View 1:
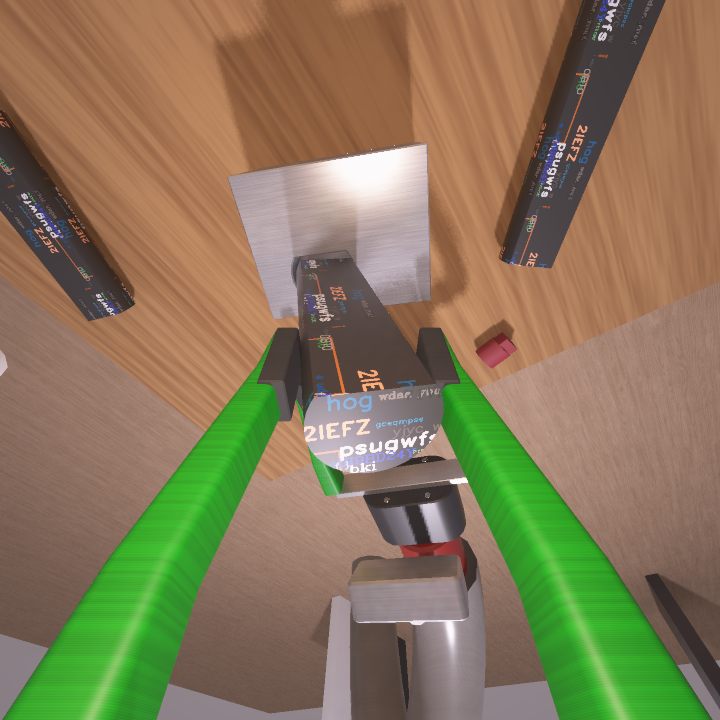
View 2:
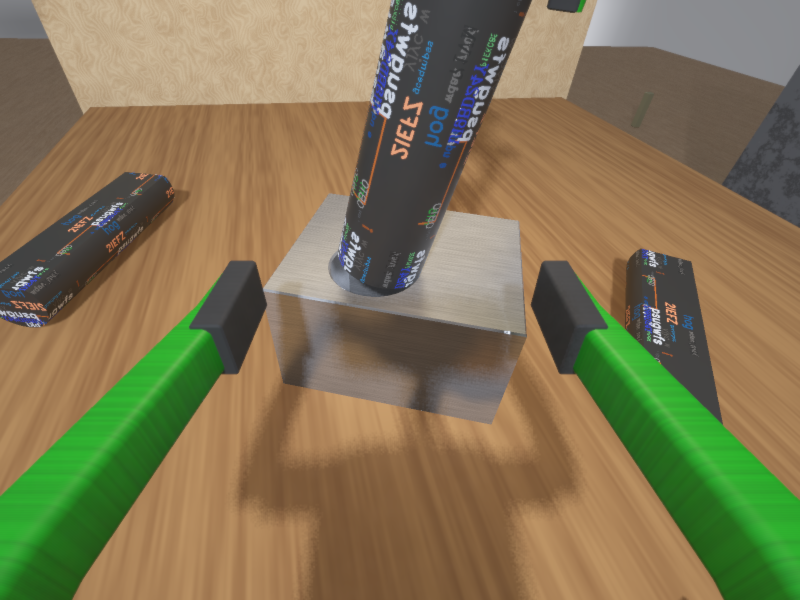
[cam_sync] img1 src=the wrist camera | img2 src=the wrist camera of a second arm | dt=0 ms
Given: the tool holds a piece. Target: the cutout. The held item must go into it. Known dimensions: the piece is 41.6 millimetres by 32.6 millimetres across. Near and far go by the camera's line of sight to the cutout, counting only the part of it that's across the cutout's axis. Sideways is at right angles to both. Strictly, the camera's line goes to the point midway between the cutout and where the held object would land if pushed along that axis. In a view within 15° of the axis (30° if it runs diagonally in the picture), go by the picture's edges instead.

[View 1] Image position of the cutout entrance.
(323, 273)

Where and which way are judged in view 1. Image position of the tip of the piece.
(327, 276)

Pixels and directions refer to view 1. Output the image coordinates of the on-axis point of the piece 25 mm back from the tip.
(330, 288)

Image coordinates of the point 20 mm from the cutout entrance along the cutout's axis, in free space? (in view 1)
(319, 284)

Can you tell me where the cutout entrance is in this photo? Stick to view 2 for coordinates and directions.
(374, 265)

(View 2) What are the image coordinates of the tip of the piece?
(380, 259)

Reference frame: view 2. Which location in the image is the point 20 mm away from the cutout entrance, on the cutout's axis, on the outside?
(375, 231)

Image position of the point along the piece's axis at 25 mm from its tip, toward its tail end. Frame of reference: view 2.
(393, 216)

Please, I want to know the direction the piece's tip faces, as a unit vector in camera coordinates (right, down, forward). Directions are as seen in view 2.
[-0.27, 0.70, 0.66]

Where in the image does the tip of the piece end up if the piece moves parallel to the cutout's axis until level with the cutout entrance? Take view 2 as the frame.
(380, 267)

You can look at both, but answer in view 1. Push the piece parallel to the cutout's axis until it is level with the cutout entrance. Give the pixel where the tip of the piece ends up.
(327, 274)

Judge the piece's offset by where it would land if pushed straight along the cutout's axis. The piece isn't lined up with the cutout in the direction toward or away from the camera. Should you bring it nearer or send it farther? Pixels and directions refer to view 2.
Farther

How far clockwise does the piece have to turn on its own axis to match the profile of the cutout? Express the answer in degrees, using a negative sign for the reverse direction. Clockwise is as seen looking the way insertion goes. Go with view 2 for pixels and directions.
-8

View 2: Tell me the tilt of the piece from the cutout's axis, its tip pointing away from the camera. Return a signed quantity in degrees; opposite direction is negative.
1

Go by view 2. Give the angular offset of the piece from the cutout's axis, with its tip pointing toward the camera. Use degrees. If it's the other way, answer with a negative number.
-1

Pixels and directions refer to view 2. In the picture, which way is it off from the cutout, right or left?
right

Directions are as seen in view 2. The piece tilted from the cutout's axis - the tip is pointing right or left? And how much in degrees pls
Left, 12 degrees

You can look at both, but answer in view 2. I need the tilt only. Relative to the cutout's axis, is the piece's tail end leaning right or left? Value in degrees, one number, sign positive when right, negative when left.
12
